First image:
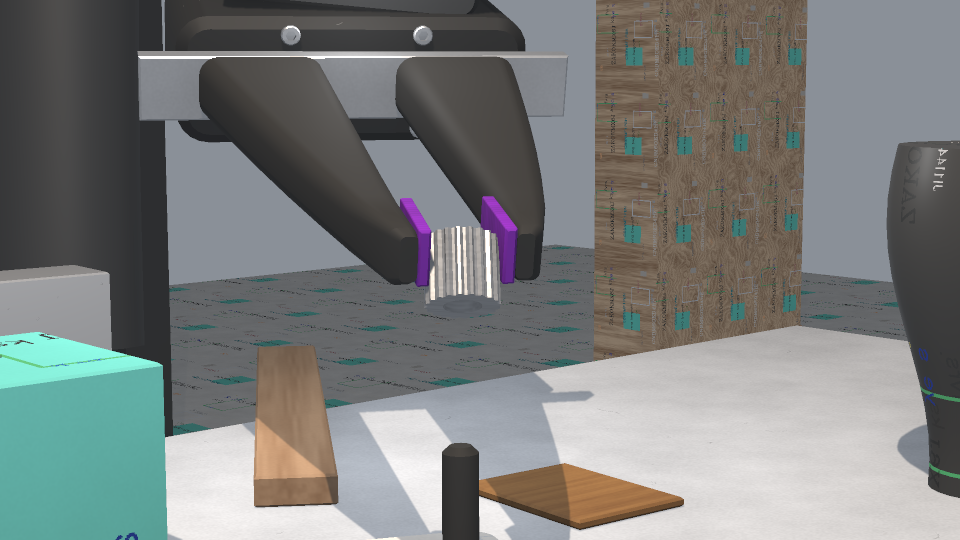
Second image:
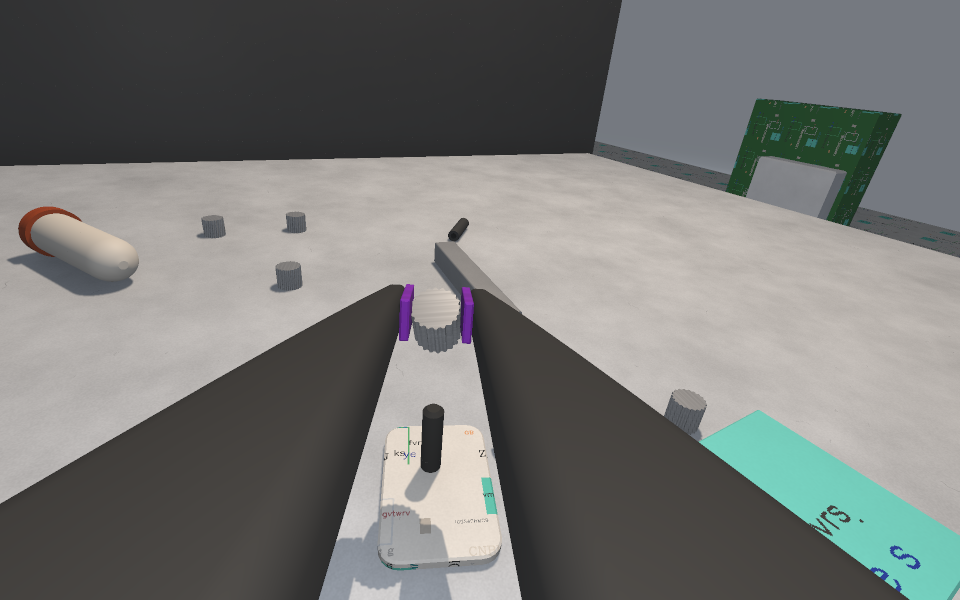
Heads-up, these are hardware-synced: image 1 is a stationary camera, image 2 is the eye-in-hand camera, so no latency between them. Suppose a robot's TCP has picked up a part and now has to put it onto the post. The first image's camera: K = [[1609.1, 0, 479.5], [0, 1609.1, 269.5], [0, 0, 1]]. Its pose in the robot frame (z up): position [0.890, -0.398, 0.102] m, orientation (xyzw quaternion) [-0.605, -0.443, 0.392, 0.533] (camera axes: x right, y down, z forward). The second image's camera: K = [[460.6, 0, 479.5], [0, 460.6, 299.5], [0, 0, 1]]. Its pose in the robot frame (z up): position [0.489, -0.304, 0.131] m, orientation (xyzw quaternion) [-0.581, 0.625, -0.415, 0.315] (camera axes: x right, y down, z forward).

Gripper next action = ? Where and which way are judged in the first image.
Tilt the part's upper end 27 degrees towards the camera, pivoting on its leading end. Move the part 0.5 mm left and 2.7 mm away from the camera. Then guide it straight on.
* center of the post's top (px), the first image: [460, 445]
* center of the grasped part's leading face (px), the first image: [462, 306]
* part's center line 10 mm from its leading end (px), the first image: [461, 255]
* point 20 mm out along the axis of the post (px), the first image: [459, 340]
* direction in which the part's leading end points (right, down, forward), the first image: [0.03, 0.94, -0.34]
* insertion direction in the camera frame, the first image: [0.00, 0.99, 0.12]
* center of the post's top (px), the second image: [433, 408]
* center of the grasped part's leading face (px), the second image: [437, 332]
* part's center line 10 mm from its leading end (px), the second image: [436, 314]
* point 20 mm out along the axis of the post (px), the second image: [436, 356]
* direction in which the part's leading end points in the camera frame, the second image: [-0.03, 0.58, 0.81]
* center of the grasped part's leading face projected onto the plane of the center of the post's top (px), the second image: [434, 402]
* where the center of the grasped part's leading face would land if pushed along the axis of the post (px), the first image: [463, 448]
